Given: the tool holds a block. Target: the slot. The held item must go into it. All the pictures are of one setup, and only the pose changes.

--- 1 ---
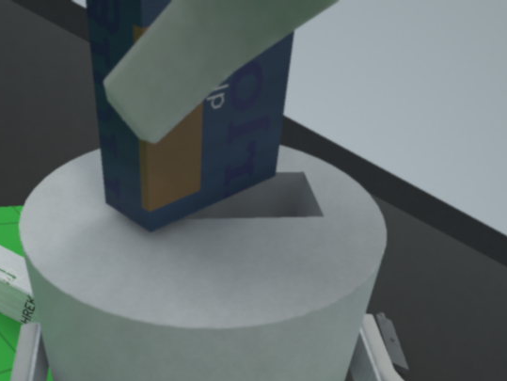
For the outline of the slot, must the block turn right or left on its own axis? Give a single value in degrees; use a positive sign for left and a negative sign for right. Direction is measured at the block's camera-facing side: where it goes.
38
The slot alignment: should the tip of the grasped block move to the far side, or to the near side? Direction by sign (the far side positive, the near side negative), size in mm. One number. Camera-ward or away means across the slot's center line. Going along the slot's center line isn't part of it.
2.2
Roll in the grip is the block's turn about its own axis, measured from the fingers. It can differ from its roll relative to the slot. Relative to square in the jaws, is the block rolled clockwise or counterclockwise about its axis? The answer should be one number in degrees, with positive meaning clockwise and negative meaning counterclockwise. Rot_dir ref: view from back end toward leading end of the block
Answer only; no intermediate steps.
25

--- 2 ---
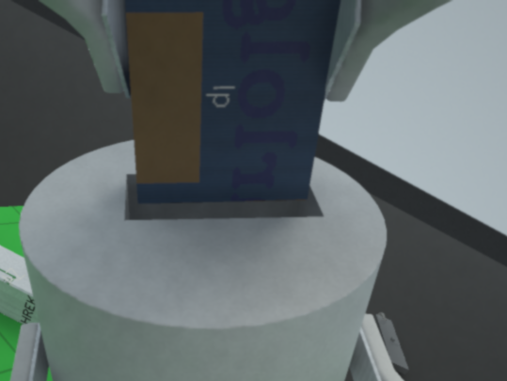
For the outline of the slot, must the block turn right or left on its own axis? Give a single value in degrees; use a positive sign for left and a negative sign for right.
0
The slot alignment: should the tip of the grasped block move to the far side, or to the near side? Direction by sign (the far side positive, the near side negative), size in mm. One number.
-1.3
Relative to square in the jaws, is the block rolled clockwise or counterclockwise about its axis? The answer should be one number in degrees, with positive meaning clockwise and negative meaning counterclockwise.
-7

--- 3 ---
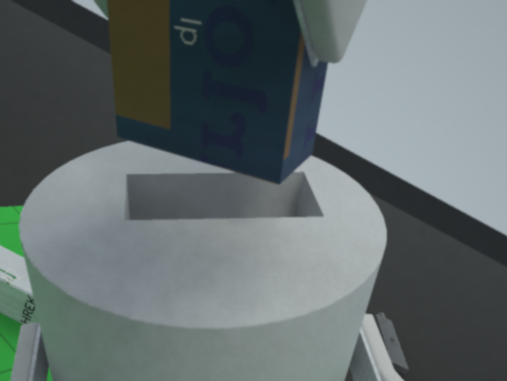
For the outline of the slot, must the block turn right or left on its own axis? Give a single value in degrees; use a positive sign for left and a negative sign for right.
-35
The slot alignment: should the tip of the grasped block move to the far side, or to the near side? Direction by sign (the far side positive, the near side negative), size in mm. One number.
5.0

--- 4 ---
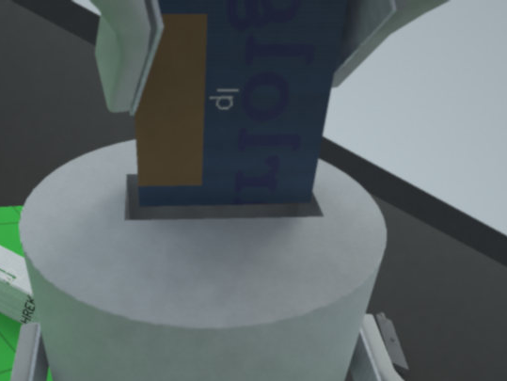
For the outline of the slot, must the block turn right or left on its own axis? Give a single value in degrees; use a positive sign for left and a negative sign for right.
0
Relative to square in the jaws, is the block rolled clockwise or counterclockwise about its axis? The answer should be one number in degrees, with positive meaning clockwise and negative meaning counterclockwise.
16

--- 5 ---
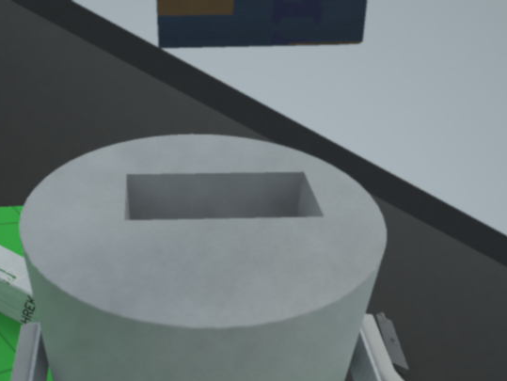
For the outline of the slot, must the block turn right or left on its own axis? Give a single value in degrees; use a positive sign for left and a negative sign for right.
0
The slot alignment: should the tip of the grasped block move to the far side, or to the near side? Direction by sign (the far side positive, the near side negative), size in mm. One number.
-2.4

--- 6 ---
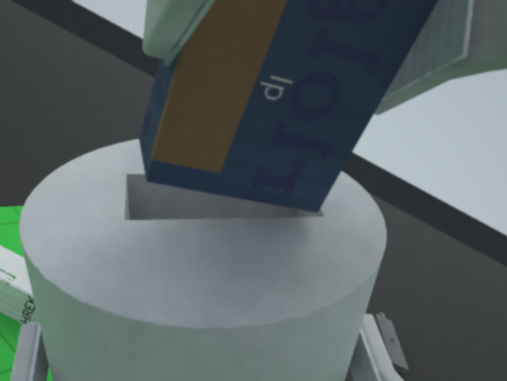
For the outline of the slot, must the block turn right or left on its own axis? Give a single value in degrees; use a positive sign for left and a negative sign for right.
6
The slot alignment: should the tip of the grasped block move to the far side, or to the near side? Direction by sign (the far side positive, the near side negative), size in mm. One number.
6.8
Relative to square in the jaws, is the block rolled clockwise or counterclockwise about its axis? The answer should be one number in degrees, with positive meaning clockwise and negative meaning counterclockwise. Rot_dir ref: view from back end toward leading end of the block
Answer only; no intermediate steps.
0

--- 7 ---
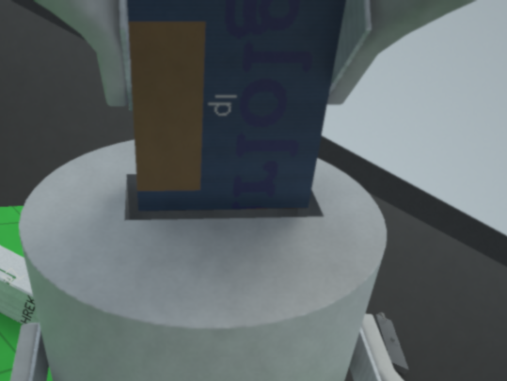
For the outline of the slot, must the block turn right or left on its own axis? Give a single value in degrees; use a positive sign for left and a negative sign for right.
0
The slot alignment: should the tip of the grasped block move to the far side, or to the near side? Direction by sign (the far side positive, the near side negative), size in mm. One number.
0.0
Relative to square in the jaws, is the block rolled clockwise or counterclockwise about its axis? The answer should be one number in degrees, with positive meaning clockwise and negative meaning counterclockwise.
0
